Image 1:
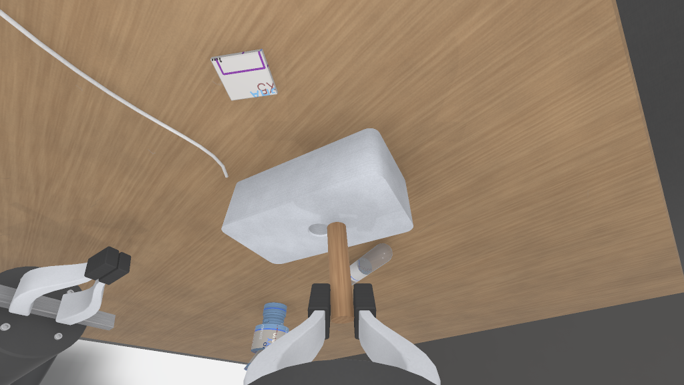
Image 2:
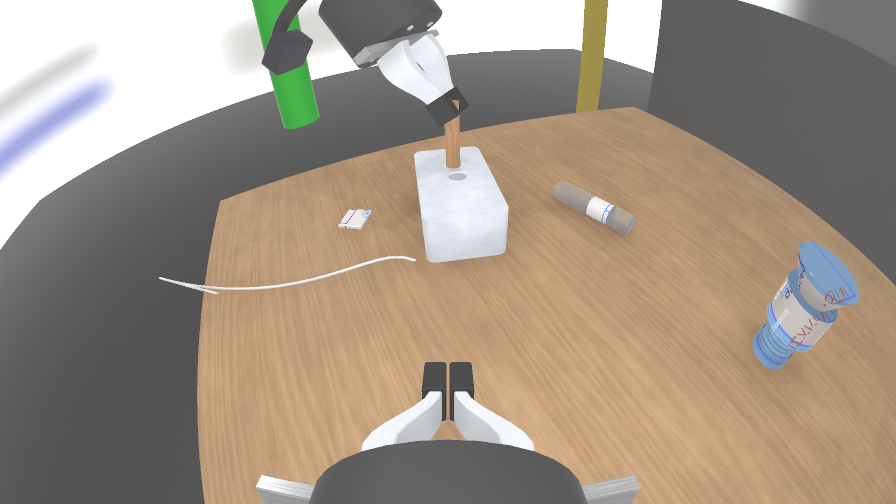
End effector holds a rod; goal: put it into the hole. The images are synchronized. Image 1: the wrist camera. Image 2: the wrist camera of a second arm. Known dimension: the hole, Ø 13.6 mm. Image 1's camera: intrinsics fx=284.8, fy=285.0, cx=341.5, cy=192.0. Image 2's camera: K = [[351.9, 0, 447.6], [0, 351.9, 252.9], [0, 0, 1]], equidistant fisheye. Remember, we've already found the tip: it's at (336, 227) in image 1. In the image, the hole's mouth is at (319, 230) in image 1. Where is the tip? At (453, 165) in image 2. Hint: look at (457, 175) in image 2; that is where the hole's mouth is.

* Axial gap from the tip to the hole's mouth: 3 mm

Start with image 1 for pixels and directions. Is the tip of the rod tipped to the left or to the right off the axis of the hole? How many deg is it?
Left, 5°

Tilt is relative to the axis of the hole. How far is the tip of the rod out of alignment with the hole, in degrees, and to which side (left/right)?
5 degrees, left

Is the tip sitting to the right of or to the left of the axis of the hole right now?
Right
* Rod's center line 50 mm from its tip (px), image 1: (342, 311)
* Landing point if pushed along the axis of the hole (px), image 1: (336, 223)
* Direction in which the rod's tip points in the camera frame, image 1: [-0.07, -0.75, 0.65]
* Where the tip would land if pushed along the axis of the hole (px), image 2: (453, 168)
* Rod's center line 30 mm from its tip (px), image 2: (452, 130)

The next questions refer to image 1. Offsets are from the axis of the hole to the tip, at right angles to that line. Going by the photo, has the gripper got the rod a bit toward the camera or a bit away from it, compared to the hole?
A bit toward the camera, 8 mm.

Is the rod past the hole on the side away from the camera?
No
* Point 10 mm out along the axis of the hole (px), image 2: (457, 164)
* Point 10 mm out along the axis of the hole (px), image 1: (318, 244)

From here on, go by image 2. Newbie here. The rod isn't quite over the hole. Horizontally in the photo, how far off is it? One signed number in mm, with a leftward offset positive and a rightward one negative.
+3 mm
